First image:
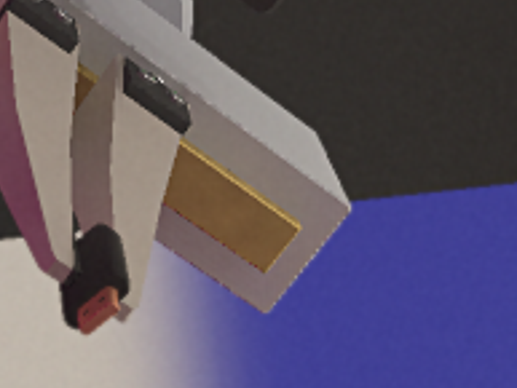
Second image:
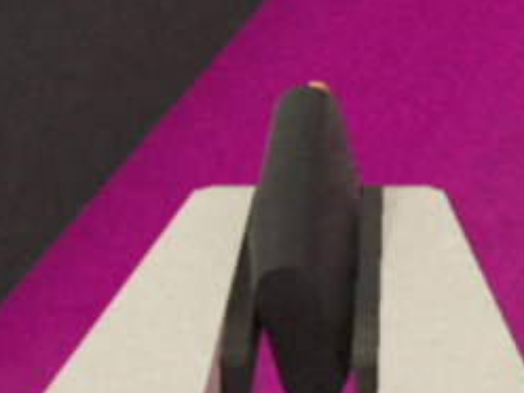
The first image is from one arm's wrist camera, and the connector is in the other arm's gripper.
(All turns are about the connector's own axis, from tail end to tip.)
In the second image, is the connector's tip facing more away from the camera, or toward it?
Away

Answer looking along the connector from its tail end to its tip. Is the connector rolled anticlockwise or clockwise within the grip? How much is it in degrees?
Anticlockwise, 14°
